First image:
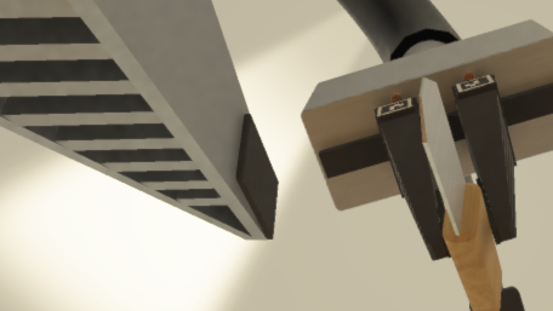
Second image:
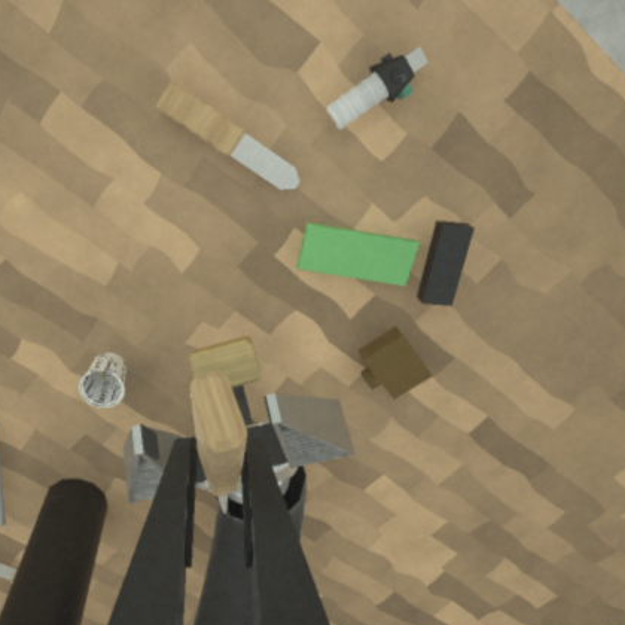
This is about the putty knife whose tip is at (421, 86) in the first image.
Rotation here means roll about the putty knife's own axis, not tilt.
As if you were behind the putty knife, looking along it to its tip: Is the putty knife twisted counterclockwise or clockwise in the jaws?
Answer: counterclockwise
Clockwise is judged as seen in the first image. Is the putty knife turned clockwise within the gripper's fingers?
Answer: yes
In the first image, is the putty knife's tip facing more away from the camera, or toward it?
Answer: toward
